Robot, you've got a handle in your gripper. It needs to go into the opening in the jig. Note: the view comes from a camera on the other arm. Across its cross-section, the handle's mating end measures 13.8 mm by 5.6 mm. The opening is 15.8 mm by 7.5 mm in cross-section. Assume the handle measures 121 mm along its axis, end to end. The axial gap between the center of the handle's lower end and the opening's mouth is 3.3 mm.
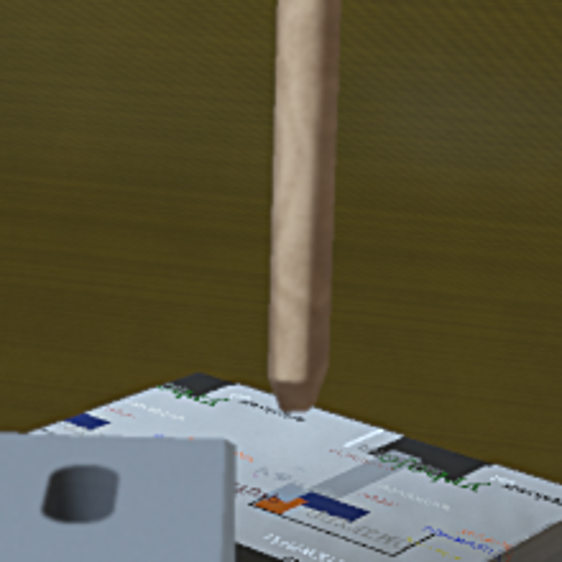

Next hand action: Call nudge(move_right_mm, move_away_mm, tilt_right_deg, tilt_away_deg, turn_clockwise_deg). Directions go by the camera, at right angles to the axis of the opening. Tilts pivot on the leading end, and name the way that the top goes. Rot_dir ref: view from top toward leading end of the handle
nudge(-23.3, -18.3, 0, -9, -10)

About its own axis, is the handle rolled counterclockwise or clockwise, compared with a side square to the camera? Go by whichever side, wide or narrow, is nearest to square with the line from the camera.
Clockwise
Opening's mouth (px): (81, 493)
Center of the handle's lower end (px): (297, 405)
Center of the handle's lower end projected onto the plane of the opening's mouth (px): (296, 433)
